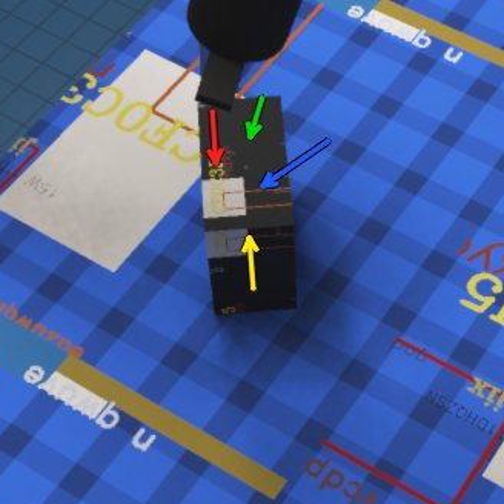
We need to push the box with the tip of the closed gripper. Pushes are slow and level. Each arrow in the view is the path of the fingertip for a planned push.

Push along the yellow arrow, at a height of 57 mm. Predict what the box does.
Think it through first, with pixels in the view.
The push goes from [253, 288] to [249, 237].
In the view, it goes mostly up.
The center of mass is at [247, 205]. Projected to the push's height, it's at [246, 194].
The push's line passes through the center of mass.
Pushing up, through the center of mass, slides it with almost no turn.
Answer: It slides along with almost no turn.
